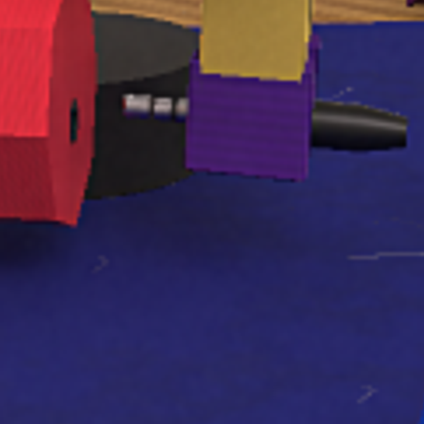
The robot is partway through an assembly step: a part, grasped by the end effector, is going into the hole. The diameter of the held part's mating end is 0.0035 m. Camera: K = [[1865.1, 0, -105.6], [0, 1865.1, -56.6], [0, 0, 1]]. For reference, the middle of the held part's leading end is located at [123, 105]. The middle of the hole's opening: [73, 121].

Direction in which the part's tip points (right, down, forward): [-0.97, -0.07, 0.25]
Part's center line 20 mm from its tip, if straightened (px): [249, 110]
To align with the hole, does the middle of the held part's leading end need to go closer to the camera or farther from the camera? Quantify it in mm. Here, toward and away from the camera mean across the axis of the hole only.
Can't tell exactly from this view: probably between 12.0 mm closer and 1.0 mm farther. A closer look or another angle would help.
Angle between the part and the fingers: 90°
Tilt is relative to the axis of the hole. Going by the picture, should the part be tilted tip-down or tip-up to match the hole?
tip-down
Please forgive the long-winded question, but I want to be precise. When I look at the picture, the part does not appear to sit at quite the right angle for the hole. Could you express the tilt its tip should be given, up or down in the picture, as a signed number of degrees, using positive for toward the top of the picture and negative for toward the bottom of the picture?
-3°
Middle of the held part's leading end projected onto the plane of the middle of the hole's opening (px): [76, 103]
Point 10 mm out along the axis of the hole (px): [135, 124]
